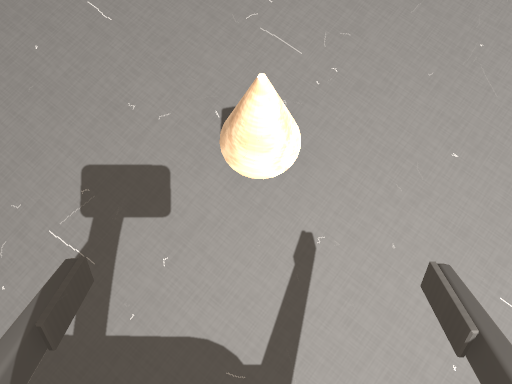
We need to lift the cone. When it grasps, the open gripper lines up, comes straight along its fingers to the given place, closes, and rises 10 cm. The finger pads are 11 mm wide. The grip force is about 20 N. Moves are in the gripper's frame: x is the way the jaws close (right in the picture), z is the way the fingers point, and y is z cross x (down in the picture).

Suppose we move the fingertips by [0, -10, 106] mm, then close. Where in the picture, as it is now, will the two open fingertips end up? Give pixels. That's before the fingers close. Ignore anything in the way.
[165, 123] and [353, 125]

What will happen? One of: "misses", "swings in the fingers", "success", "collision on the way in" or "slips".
success
